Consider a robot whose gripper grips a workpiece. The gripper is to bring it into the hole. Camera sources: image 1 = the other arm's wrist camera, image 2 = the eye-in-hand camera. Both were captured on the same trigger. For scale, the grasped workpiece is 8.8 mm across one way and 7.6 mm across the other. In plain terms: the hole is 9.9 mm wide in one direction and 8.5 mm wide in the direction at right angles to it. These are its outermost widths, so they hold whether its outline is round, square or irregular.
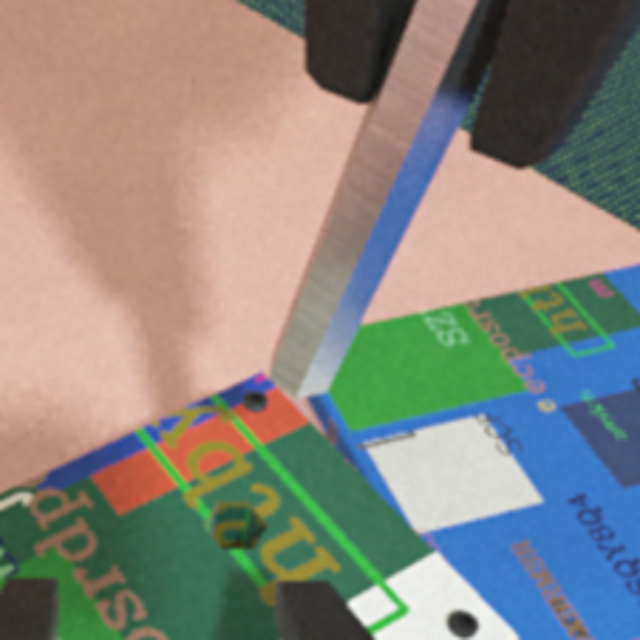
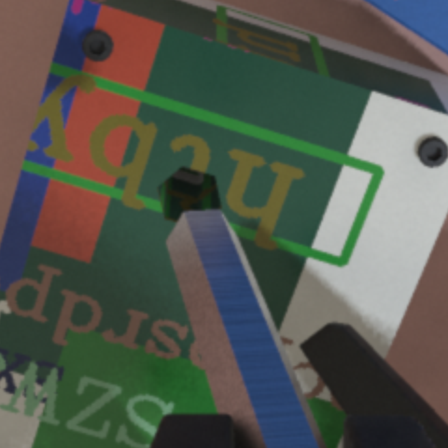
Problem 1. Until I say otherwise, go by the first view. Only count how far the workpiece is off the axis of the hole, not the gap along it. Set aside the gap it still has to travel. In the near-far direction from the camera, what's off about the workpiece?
It's too far from the camera.

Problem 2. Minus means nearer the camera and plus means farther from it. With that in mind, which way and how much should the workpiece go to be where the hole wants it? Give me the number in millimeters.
-4.3 mm

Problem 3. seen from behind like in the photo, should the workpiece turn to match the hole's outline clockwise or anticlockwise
clockwise

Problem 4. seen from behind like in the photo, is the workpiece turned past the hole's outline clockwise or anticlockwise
anticlockwise

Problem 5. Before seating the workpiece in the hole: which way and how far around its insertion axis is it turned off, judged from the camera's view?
counterclockwise 18°

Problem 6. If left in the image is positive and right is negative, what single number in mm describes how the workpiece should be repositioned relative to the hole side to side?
+4.5 mm

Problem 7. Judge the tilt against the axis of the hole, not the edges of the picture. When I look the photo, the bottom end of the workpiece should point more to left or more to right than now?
right

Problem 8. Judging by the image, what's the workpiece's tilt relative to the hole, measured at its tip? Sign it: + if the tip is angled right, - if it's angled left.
-7°

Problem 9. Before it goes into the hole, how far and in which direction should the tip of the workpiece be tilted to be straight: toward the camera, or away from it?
7° toward the camera
